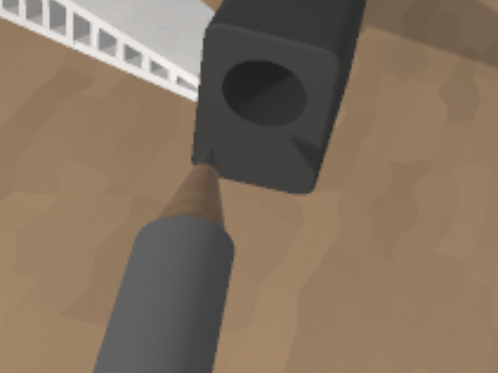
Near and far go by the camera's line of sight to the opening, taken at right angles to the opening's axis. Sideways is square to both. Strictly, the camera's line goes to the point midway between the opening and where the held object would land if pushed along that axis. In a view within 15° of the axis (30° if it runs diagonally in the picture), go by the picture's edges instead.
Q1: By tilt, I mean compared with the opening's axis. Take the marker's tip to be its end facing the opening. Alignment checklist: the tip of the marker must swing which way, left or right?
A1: right
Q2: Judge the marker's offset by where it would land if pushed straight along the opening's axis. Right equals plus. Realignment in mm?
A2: 4.5 mm
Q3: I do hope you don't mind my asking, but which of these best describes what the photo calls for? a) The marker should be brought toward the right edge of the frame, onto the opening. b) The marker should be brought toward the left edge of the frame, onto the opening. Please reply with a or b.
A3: a
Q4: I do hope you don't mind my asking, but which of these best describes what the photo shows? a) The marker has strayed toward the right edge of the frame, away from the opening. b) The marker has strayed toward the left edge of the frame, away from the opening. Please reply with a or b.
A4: b
